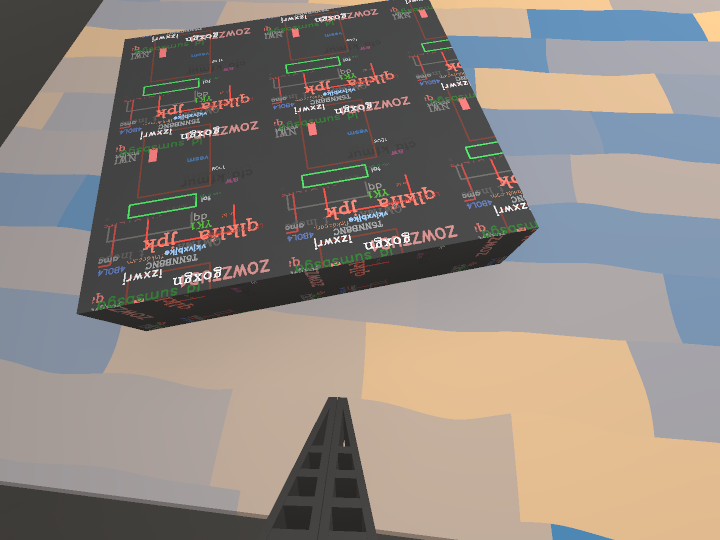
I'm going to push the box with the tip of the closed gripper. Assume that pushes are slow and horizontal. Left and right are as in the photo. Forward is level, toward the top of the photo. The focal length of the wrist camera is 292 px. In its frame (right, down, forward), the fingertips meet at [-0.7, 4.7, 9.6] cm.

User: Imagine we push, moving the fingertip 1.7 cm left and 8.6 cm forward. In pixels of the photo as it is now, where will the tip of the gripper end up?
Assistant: [304, 195]

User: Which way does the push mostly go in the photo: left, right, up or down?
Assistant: up

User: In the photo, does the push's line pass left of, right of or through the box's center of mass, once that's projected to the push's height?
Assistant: Through it

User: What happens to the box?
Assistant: It slides along with almost no turn.
